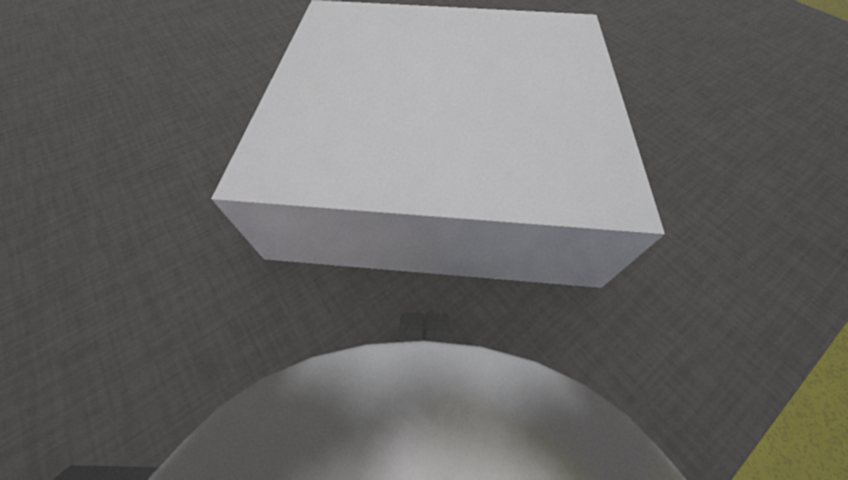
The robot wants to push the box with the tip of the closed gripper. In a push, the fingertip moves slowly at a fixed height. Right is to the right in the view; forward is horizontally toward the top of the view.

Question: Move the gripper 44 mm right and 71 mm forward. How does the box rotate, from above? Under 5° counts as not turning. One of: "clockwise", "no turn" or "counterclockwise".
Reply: counterclockwise
